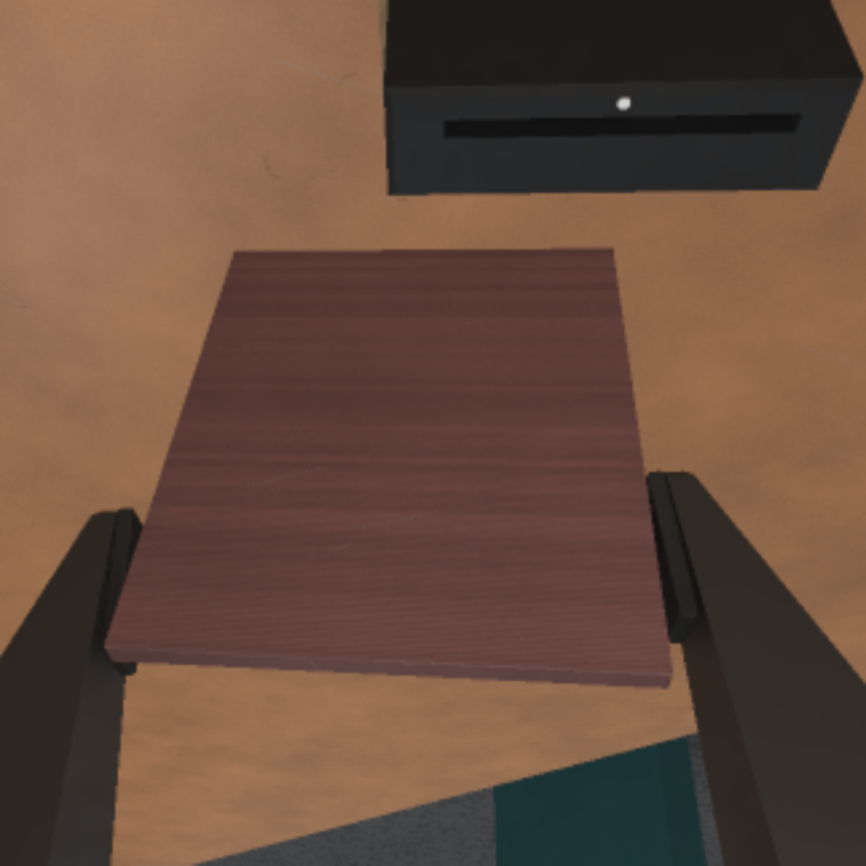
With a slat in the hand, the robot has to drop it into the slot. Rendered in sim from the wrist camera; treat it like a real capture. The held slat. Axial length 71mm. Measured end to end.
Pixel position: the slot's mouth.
(619,126)
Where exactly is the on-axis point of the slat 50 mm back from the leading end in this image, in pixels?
(394,510)
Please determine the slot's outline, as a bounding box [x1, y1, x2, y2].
[444, 113, 802, 138]
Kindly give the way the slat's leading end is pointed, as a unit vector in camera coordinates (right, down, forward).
[0.10, -0.71, 0.70]
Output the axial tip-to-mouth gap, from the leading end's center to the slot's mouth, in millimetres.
29 mm
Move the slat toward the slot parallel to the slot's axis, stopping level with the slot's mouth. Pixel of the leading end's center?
(421,135)
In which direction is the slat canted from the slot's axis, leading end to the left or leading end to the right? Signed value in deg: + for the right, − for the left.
1
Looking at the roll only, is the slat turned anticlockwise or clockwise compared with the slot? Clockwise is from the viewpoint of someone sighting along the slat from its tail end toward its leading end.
anticlockwise
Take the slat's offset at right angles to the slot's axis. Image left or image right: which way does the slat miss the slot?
Image left
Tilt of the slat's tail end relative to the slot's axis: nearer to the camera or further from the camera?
nearer
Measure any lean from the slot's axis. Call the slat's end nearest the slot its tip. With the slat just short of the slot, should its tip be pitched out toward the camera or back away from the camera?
Out toward the camera
